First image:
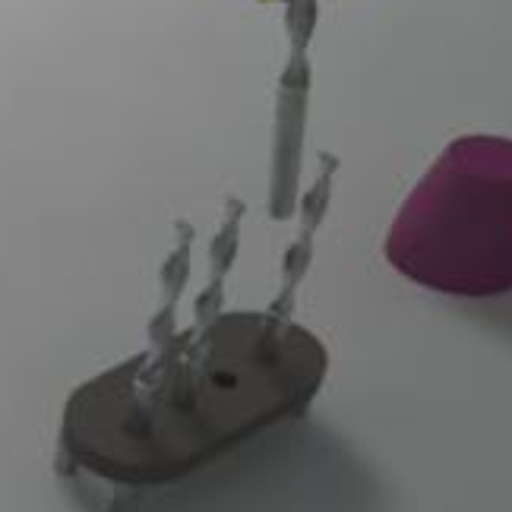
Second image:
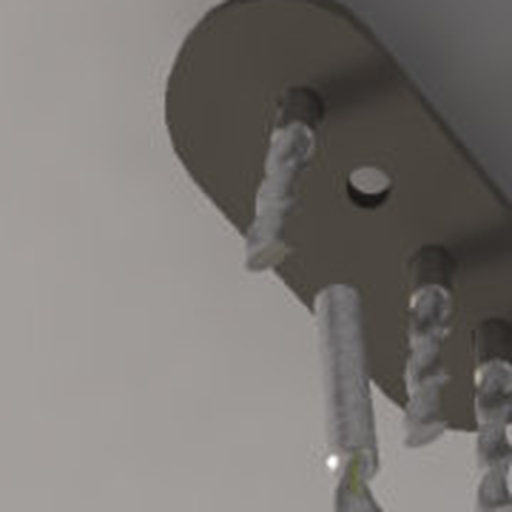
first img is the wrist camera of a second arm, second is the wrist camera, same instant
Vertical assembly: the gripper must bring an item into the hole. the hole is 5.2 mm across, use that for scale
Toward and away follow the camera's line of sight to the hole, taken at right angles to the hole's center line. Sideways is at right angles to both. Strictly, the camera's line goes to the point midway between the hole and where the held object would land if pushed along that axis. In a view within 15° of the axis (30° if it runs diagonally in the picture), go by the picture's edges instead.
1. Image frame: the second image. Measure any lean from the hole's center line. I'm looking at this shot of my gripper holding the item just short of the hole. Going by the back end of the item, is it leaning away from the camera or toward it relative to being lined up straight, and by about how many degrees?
Away from the camera, 11°
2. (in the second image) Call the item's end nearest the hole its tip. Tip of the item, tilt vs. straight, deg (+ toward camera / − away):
11°
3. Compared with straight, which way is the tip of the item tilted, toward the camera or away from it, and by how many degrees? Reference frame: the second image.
Toward the camera, 11°
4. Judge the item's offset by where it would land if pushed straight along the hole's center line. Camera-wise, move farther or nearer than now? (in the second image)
Farther
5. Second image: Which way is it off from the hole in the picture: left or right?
Left
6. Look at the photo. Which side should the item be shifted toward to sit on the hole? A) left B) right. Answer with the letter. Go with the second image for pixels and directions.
B
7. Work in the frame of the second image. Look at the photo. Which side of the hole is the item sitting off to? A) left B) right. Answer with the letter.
A
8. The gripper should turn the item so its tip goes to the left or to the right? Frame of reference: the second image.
So the tip goes to the right.
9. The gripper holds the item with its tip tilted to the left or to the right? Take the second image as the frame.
The tip is tilted to the left.
